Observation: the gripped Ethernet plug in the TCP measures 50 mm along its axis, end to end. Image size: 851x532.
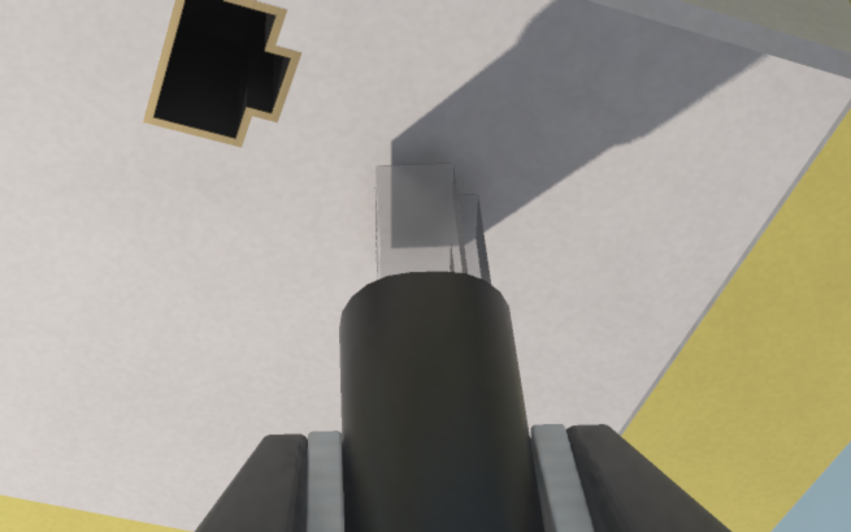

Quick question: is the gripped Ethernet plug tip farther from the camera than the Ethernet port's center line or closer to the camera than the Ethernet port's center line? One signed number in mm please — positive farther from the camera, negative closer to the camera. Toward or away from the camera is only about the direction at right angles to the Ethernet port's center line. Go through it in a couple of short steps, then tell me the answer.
Tip at [413, 217], Ethernet port at [212, 67]
Gap along the axis ≈ 1.4 mm
Pushed straight in, it lands at [412, 207]
Its miss has a component of 140.7 px farther from the camera
Scale that way ≈ 9.9 px/mm
Offset = 140.7 / 9.9 = 14.2 mm
=> 14.2
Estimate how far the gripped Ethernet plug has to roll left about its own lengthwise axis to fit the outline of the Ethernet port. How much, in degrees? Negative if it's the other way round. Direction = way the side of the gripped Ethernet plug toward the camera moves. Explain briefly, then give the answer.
Across its tip, its midline runs from [363, 218] to [464, 215]
Matched to the Ethernet port, that would run from [366, 205] to [460, 228]
So it's rolled about 20° left
=> -20
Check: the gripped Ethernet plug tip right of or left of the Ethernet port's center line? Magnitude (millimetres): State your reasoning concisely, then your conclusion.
Tip at [413, 217], Ethernet port at [212, 67]
Gap along the axis ≈ 1.4 mm
Pushed straight in, it lands at [412, 207]
Its miss has a component of 198.5 px right
Scale that way ≈ 11.85 px/mm
Offset = 198.5 / 11.85 = 16.8 mm
=> Right, 16.8 mm
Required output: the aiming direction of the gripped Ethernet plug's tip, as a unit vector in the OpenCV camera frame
[-0.01, -0.71, 0.70]
